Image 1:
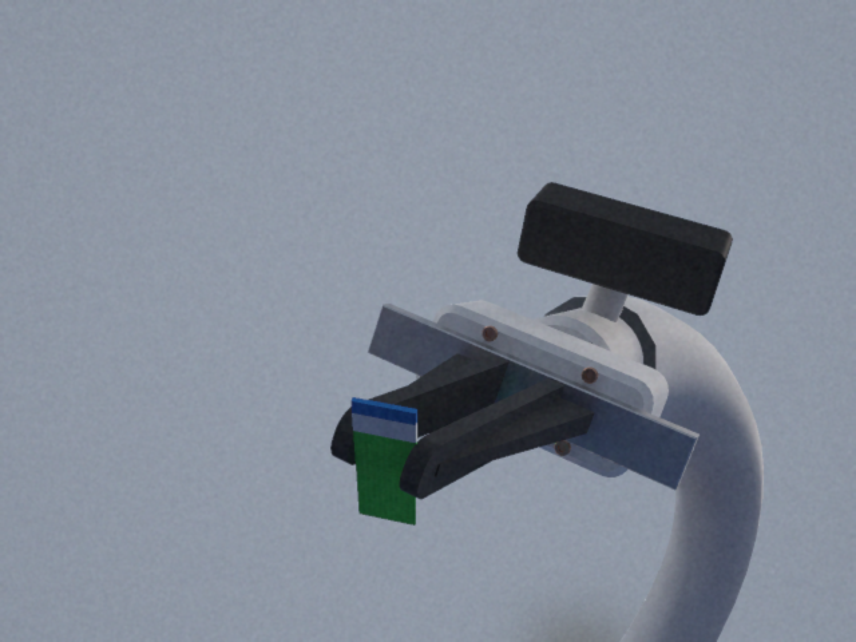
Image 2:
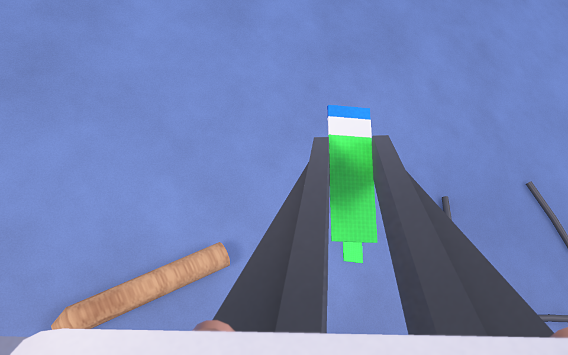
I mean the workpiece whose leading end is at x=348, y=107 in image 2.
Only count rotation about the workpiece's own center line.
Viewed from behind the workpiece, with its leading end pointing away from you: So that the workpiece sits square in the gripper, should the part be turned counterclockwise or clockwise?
Counterclockwise

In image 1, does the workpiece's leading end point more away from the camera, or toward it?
Toward

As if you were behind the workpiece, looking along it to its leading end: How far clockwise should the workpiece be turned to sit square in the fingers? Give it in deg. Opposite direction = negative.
-17

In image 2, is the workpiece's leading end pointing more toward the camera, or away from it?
Away
